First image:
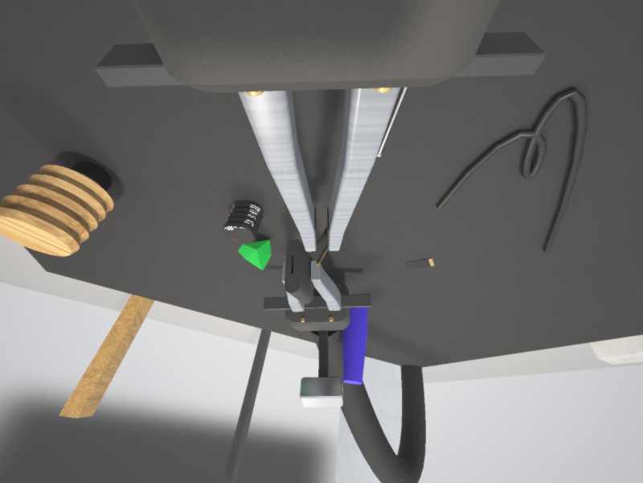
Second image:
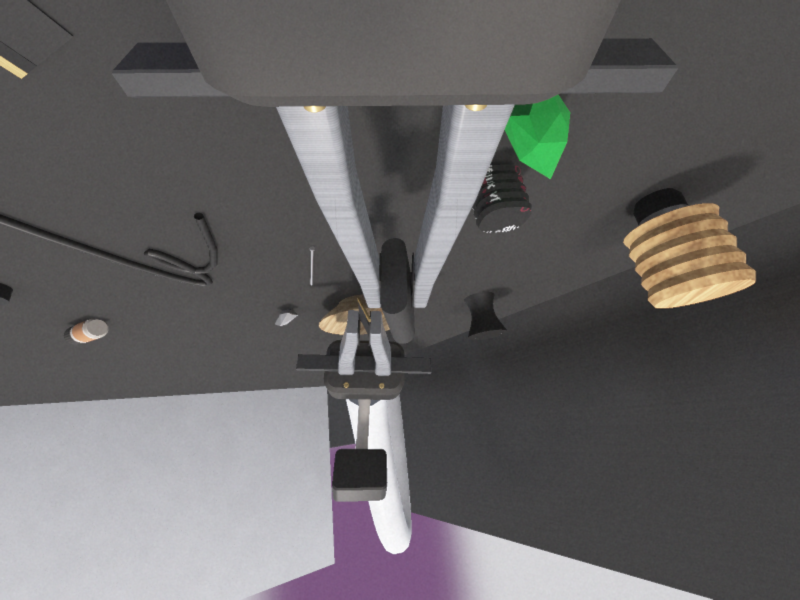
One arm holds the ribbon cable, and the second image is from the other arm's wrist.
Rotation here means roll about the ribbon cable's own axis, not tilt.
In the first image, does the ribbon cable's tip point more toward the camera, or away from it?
Away

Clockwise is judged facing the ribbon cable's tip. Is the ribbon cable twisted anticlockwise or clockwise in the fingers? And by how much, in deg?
Anticlockwise, 28°

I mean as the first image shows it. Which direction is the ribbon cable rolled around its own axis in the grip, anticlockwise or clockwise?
Clockwise

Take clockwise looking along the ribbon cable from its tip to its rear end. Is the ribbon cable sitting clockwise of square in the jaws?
No
